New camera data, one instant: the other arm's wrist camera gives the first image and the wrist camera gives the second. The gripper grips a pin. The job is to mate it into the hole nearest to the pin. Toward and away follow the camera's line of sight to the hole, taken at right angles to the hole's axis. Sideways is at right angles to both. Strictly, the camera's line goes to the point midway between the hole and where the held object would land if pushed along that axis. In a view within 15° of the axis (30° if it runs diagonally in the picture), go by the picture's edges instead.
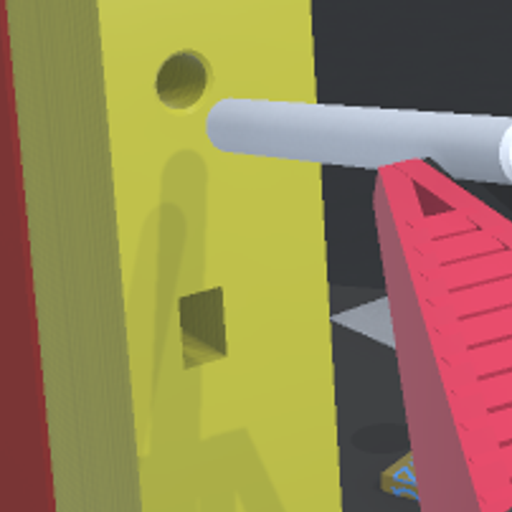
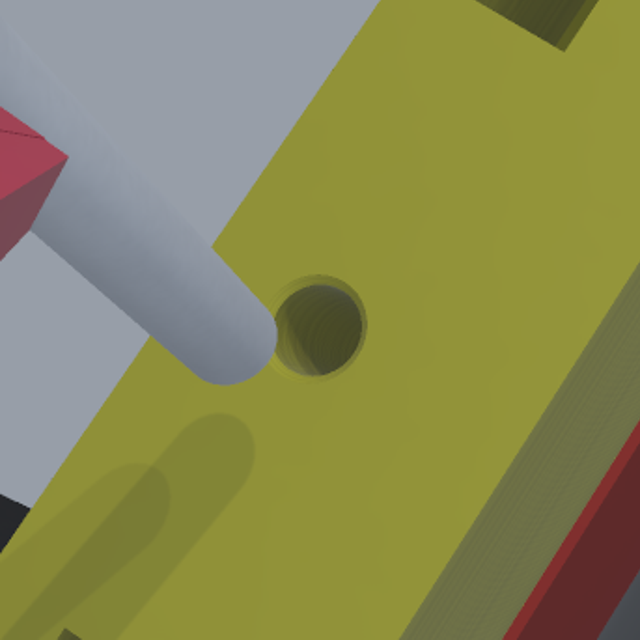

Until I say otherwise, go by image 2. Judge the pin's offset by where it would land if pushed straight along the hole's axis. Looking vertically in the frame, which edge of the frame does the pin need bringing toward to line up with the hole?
The top edge
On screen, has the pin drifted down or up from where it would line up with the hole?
Down
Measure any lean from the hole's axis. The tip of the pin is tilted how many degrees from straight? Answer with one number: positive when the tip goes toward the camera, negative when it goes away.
-3°
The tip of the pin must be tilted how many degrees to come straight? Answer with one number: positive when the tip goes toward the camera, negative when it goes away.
+3°
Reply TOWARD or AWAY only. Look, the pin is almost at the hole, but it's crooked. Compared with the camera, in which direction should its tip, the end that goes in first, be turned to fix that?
TOWARD
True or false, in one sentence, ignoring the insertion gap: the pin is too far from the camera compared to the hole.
True, it is too far from the camera.
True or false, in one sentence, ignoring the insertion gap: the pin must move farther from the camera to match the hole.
False, it must not move farther from the camera.
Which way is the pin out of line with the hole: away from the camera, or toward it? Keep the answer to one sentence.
It is out of line away from the camera.
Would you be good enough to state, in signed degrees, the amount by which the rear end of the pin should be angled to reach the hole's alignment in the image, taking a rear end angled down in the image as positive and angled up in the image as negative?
+10°
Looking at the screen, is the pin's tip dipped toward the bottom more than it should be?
Yes
